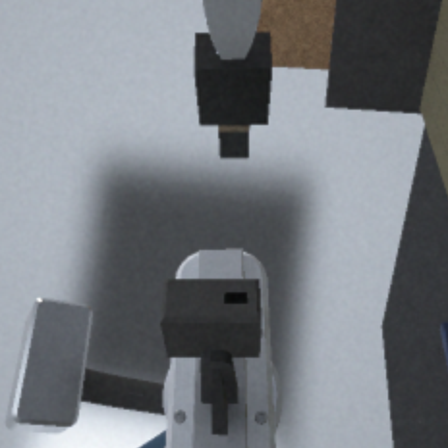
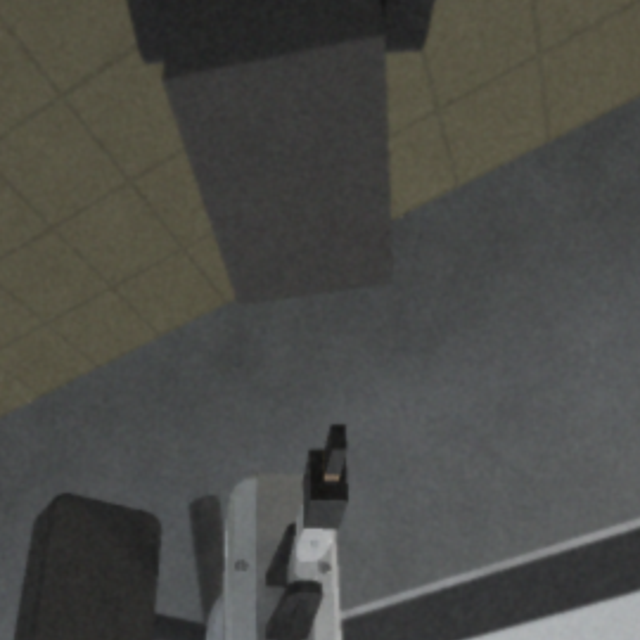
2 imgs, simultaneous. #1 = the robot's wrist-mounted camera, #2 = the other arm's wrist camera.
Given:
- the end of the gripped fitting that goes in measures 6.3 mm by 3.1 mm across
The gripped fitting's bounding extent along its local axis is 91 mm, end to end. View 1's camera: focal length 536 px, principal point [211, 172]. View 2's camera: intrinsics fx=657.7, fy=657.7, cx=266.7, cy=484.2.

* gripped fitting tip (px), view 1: [234, 153]
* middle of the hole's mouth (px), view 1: [236, 298]
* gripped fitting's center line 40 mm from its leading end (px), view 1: [232, 14]
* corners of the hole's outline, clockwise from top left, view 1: [224, 292], [247, 292], [247, 303], [224, 304]
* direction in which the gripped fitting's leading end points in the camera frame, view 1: [0.04, 0.51, 0.86]
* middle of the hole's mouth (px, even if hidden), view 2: [307, 153]
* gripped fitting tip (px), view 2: [339, 436]
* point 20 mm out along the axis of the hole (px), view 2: [326, 277]
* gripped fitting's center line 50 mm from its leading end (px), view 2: [312, 533]
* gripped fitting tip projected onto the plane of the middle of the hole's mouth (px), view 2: [285, 157]
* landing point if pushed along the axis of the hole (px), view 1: [235, 305]
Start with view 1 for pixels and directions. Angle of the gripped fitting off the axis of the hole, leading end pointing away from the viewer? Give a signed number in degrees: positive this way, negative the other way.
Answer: 13.8
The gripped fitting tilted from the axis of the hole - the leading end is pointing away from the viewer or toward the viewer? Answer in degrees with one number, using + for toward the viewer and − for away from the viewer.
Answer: -13.8
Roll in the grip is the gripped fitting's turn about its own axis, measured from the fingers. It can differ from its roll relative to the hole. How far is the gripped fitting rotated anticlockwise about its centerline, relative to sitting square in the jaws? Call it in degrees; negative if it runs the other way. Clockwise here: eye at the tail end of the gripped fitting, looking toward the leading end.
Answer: 0.0
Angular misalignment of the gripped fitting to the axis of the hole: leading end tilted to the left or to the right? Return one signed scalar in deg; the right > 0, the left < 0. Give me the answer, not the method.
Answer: 0.0
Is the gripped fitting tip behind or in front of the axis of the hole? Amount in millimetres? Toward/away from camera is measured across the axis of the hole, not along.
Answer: in front, 2.6 mm
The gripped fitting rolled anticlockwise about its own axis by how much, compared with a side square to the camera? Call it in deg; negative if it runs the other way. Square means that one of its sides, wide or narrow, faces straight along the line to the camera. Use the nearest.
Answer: 0.0
